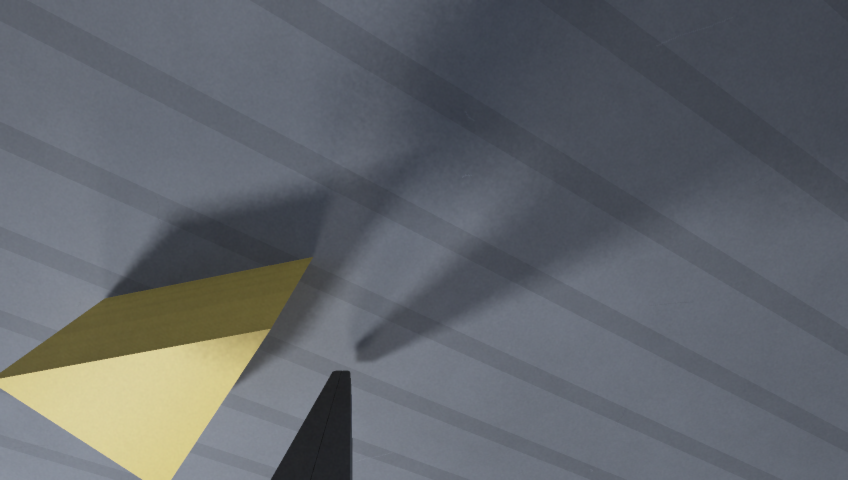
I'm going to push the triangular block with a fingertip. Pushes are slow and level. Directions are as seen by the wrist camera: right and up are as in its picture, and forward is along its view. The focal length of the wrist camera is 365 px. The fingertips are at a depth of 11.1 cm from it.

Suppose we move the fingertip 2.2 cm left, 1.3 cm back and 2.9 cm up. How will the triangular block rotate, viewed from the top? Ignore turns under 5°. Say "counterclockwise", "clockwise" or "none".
counterclockwise

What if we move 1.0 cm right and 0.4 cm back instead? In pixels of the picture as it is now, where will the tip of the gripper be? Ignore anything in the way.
(372, 383)

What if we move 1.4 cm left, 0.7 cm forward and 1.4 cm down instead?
(305, 412)

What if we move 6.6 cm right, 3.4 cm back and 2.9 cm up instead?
(622, 300)
